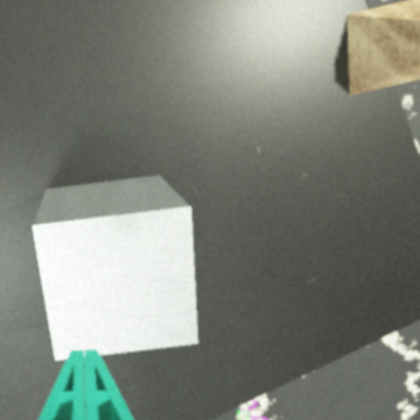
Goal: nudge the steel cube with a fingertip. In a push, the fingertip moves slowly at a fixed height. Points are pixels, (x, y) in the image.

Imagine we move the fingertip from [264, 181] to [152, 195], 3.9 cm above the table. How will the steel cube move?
It slides, and turns counterclockwise by about 15° (seen from above).
